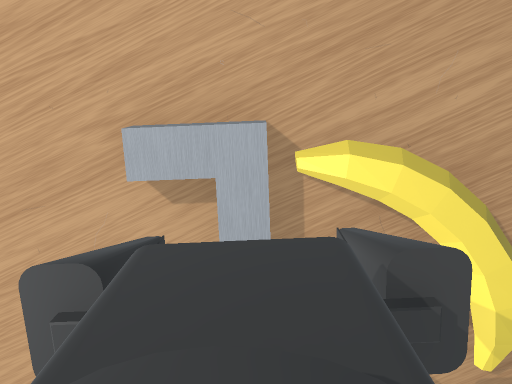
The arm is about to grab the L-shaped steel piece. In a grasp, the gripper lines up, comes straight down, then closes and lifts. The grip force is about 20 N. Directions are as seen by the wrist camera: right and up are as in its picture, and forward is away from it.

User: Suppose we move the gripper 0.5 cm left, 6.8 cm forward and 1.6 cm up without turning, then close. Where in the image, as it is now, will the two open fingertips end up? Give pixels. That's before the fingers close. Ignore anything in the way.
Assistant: [181, 198] and [305, 192]

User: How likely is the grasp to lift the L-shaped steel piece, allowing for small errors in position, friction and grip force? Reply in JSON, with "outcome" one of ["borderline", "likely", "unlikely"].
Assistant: {"outcome": "likely"}

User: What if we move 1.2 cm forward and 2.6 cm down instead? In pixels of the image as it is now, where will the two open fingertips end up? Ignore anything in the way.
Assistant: [170, 297] and [331, 290]

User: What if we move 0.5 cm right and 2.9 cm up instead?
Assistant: [178, 169] and [349, 161]
